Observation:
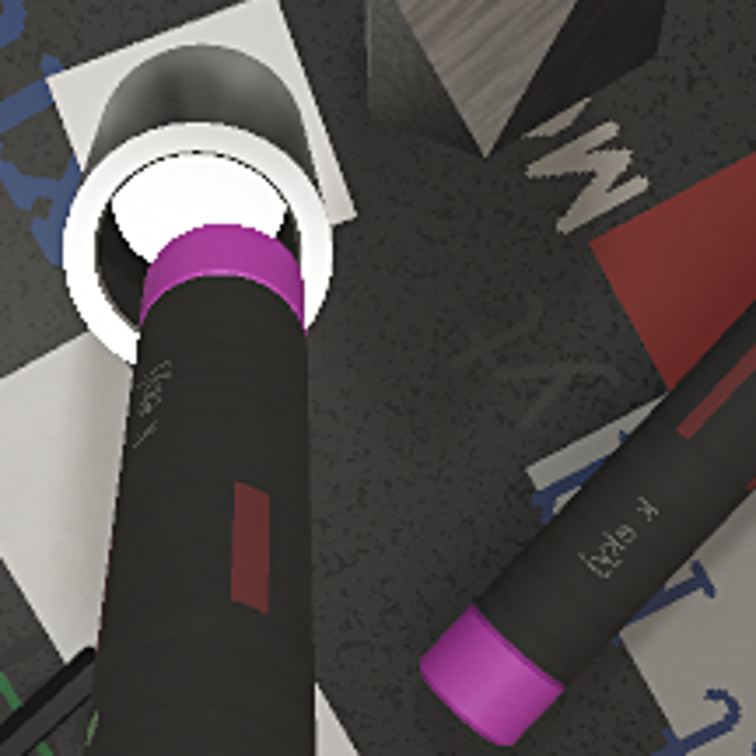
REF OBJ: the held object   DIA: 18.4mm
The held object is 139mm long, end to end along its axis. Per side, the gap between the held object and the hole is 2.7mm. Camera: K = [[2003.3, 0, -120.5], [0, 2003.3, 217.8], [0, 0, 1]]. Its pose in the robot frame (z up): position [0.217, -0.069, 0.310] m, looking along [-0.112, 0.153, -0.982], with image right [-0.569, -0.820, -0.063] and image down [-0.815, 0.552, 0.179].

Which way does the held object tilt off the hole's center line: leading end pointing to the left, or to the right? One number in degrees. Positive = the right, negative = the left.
1

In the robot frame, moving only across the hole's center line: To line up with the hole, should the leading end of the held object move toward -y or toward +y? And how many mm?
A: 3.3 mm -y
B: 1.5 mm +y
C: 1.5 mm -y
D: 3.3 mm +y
B

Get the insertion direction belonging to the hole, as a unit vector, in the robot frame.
[-0.02, -0.10, -0.99]

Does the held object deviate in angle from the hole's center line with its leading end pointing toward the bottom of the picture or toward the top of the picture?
up

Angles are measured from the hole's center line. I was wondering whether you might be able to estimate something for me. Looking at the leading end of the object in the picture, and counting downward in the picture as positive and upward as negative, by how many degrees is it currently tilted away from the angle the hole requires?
-13°

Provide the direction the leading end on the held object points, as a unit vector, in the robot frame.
[0.15, -0.25, -0.96]

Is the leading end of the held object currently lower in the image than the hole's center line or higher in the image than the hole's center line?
lower

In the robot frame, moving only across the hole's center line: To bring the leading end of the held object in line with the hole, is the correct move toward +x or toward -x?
+x
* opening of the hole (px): [196, 253]
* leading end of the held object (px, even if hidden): [224, 290]
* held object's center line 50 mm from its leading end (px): [211, 536]
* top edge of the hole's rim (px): [200, 156]
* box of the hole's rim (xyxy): [97, 156, 297, 348]
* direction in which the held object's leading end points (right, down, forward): [0.18, -0.43, 0.89]
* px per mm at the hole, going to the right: 8.4
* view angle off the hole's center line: 13°
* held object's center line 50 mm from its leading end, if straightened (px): [226, 426]
